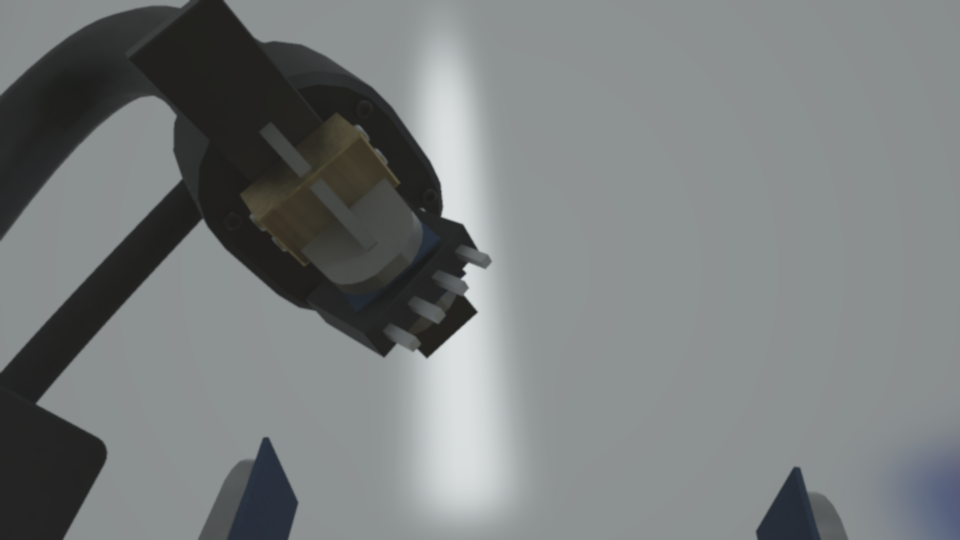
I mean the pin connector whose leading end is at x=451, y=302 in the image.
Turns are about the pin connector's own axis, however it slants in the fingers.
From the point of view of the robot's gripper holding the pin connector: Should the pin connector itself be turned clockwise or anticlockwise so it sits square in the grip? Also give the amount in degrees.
clockwise, 5°
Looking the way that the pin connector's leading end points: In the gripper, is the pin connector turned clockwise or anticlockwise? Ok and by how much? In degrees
anticlockwise, 5°
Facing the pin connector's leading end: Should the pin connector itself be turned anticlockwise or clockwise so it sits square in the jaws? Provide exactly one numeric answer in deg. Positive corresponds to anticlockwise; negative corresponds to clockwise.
5
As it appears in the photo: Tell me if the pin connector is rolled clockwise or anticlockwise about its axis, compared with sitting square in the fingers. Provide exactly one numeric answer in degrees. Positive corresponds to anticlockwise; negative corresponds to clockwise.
-5
